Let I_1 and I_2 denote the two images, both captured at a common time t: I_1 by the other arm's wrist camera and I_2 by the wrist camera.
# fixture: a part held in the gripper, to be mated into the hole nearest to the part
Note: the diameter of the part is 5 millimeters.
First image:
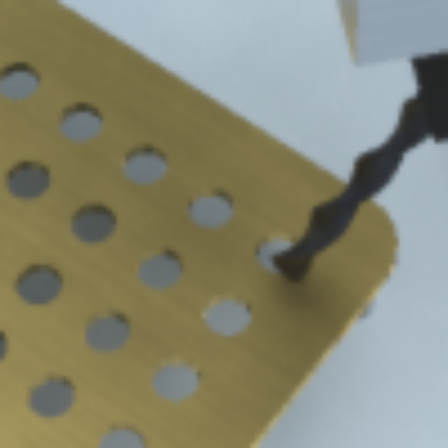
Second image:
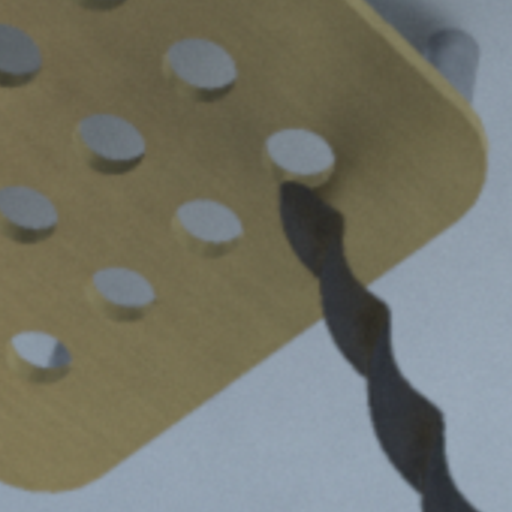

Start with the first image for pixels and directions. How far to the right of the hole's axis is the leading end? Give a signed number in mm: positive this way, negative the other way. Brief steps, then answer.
Leading end at (286, 269), hole at (279, 251)
Gap along the axis ≈ 0.9 mm
Pushed straight in, it lands at (285, 272)
Its miss has a component of 7.3 px to the right
Scale that way ≈ 7.79 px/mm
Offset = 7.3 / 7.79 = 0.9 mm
So: 0.9
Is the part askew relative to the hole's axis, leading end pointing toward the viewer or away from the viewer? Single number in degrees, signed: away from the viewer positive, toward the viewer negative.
-4
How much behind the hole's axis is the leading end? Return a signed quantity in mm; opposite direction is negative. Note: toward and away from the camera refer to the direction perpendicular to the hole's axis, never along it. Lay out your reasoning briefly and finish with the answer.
The first image: leading end at (286, 269), hole at (279, 251)
The second image: leading end at (301, 197), hole at (297, 159)
Let g be the gap along the axis, d the offset away from the first image's camera, and s the offset to the right in the first image
s ≈ 0.9 mm
In the first image it looks -2.2 mm out along the axis: 0.47 g + 0.88 d = -2.2
In the second image it looks 2.9 mm out along the axis: 0.57 g - 0.82 d - 0.07 s = 2.9
Solving: g = 0.9 mm, d = -3.0 mm
So: -3.0
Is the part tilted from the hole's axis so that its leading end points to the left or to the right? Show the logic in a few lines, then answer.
Leading end at (286, 269)
30 mm back along its center line: (391, 148)
If it were straight, that would be at (288, 150)
The difference has a component of 104.0 px to the right
At about 8.55 px/mm, that's 104.0 / 8.55 = 12.2 mm
Its tail end leans asin(12.2 / 30) = 24° that way, so its leading end points to the left
So: Left
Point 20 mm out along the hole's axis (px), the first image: (279, 174)
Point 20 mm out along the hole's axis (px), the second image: (252, 310)
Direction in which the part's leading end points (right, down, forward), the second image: [-0.39, -0.52, 0.76]
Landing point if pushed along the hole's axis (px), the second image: (303, 191)
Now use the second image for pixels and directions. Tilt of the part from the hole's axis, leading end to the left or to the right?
Left
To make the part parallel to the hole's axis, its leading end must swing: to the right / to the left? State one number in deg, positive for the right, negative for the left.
24
